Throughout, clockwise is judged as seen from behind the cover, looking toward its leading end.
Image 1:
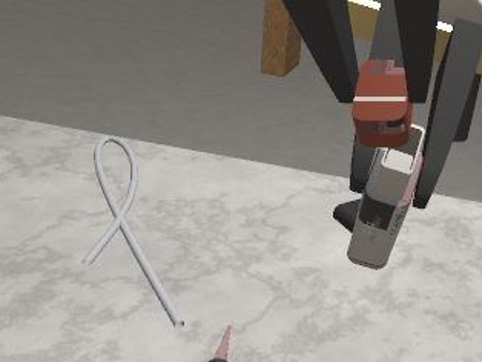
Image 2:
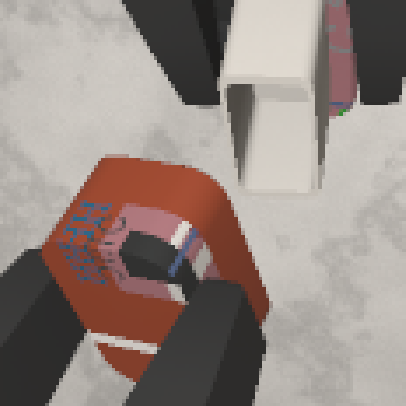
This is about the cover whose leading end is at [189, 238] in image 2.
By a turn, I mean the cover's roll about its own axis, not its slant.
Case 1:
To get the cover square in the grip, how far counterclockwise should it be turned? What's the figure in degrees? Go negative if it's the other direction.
0
